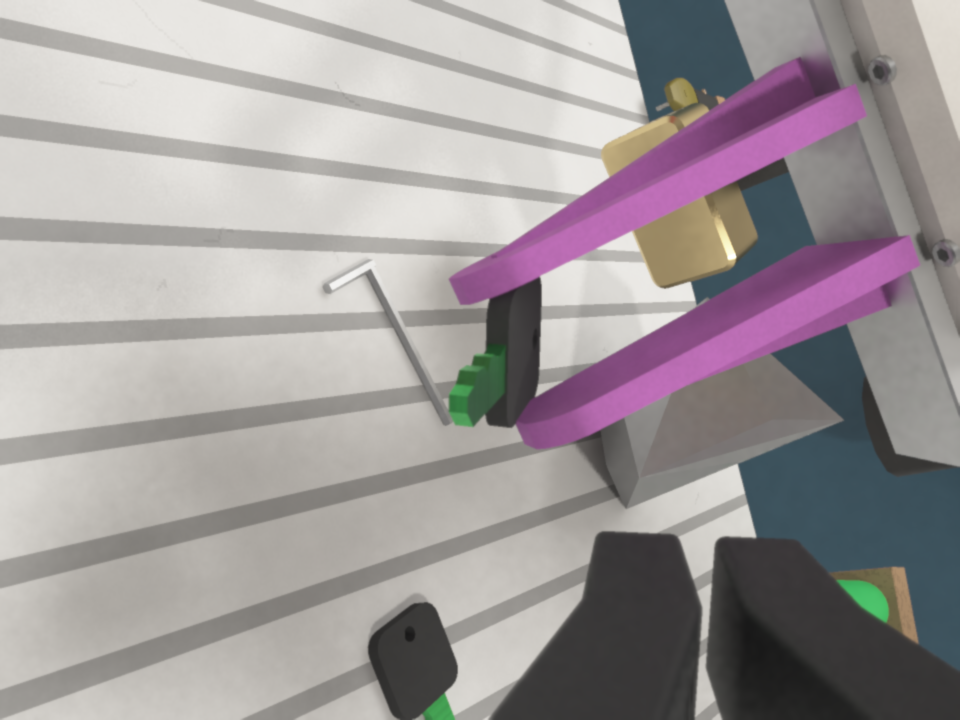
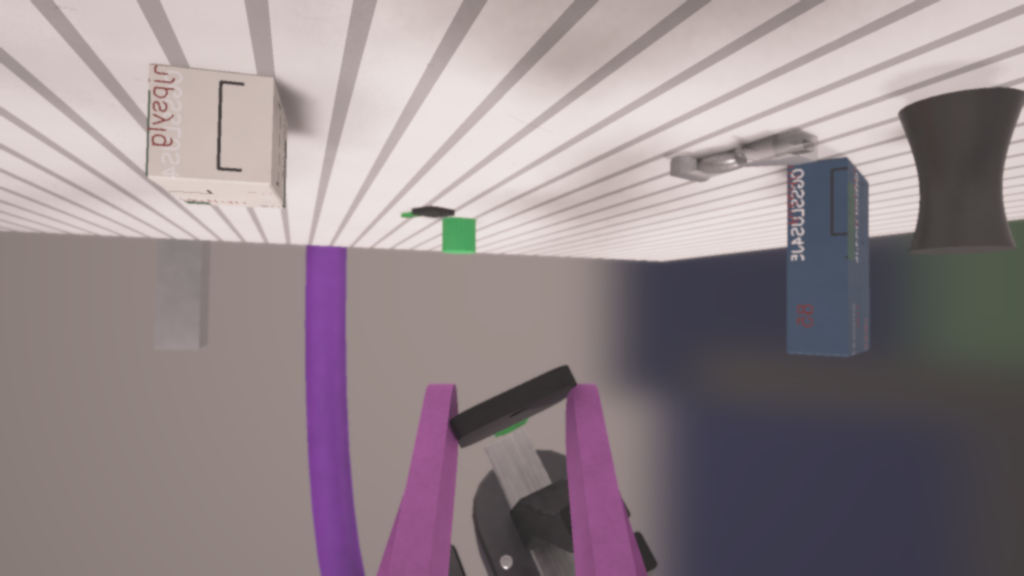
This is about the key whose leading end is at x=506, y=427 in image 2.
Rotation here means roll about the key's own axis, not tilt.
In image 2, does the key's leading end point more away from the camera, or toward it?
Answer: away
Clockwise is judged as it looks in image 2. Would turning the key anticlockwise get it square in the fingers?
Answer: no
